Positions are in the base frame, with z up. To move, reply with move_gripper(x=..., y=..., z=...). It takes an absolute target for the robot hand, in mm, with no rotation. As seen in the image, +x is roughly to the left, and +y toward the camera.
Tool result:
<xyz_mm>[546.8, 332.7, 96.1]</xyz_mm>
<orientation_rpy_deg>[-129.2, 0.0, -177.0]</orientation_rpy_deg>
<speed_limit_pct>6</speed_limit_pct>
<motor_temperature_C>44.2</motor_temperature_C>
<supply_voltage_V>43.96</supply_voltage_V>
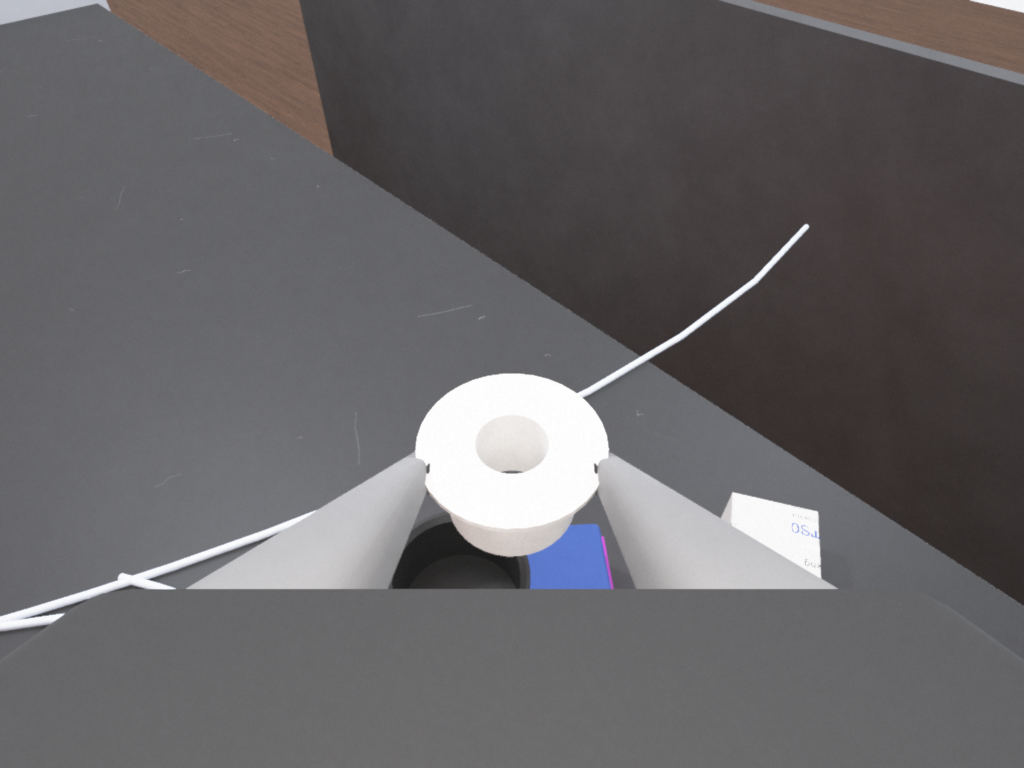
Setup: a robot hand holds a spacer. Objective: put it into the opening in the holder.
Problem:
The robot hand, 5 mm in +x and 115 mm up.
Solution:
move_gripper(x=551.8, y=332.7, z=211.1)

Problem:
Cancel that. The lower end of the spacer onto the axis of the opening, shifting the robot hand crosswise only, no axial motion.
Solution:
move_gripper(x=565.1, y=344.0, z=96.1)
